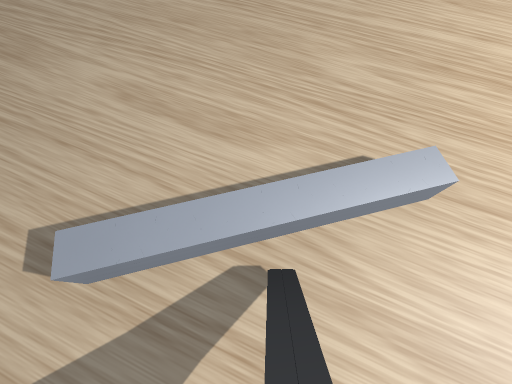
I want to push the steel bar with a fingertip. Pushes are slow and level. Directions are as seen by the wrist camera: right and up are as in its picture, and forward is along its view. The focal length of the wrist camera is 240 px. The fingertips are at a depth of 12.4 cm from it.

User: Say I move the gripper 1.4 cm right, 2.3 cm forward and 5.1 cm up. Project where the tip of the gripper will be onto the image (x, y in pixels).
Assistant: (299, 177)

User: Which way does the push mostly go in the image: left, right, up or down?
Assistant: up

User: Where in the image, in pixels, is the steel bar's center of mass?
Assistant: (265, 213)

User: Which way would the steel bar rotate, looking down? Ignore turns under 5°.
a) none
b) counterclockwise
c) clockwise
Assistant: b
